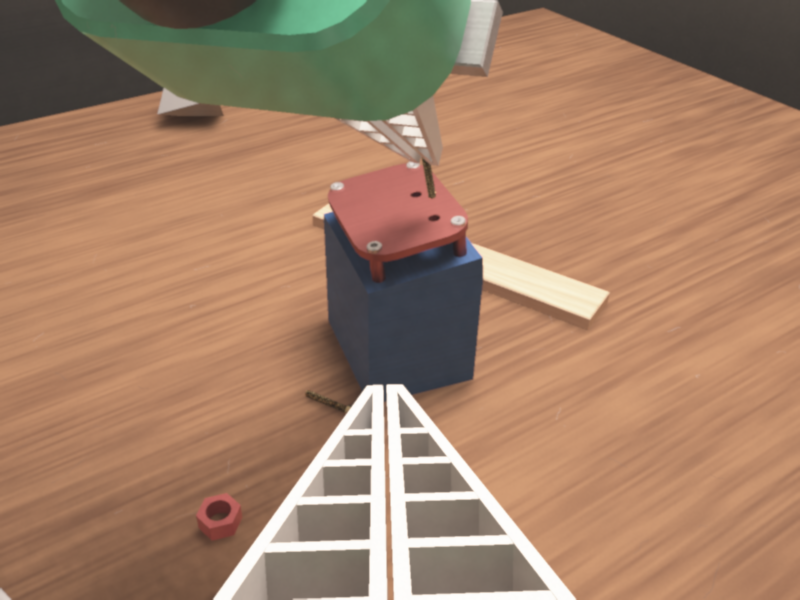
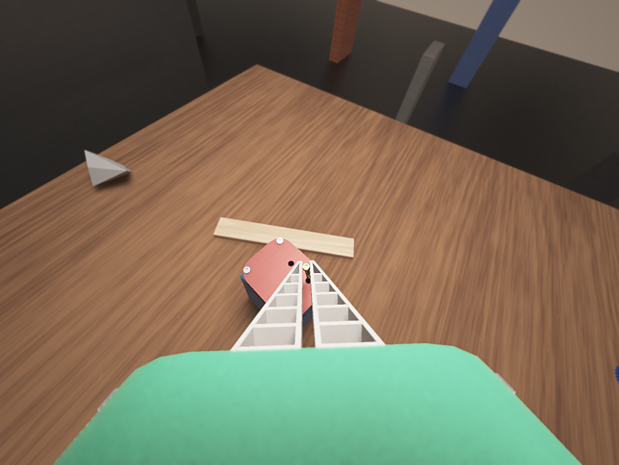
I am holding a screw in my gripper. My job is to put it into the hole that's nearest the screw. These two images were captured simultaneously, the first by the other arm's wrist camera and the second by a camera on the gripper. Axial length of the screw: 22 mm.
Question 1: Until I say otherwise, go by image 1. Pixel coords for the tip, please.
[432, 196]
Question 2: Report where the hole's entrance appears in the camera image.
[434, 217]
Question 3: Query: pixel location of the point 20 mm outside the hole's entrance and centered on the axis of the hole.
[429, 170]
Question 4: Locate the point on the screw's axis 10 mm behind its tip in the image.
[428, 172]
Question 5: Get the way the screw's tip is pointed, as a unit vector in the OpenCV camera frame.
[0.17, 0.78, 0.60]
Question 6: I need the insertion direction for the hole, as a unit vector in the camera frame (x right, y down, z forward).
[0.10, 0.77, 0.63]
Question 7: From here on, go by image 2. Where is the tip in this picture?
[308, 276]
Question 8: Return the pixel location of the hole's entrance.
[308, 280]
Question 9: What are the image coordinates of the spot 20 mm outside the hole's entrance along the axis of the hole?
[308, 271]
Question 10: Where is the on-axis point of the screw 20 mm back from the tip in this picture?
[306, 267]
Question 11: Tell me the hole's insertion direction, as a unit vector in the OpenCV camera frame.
[0.00, 0.46, 0.89]
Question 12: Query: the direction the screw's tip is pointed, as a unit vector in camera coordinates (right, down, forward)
[0.07, 0.45, 0.89]
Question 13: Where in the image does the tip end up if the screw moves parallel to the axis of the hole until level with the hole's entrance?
[308, 280]
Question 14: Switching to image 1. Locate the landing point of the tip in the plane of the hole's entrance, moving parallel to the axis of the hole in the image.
[434, 217]
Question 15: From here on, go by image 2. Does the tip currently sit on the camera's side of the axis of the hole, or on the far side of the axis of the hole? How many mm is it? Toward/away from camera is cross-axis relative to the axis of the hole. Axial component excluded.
0 mm
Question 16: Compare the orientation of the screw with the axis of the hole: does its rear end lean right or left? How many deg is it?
left, 4°
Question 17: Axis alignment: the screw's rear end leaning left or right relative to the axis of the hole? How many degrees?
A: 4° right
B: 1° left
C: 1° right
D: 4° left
D
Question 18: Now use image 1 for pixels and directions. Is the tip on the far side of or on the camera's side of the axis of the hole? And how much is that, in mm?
0 mm
